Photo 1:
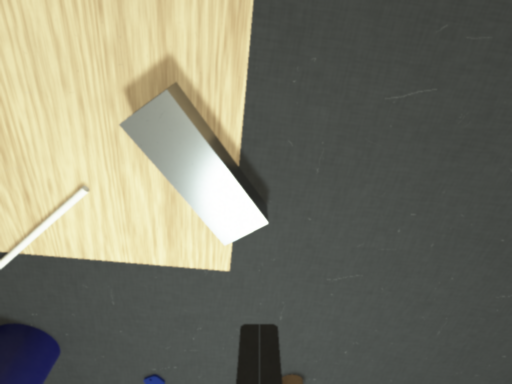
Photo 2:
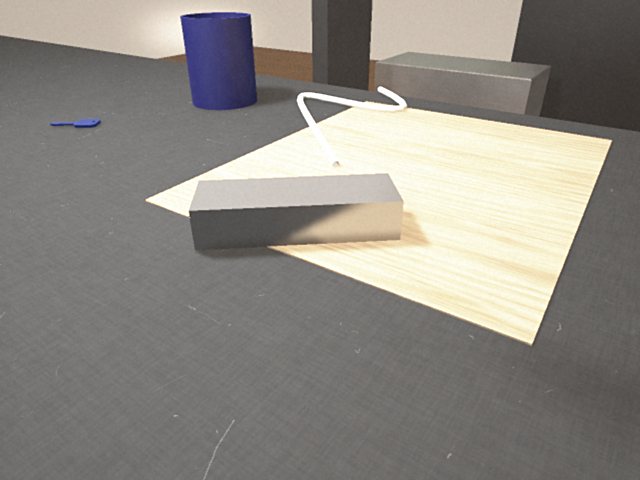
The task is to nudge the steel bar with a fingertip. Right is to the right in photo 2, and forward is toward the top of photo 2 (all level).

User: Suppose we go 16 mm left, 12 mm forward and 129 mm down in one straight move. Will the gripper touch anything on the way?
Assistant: No
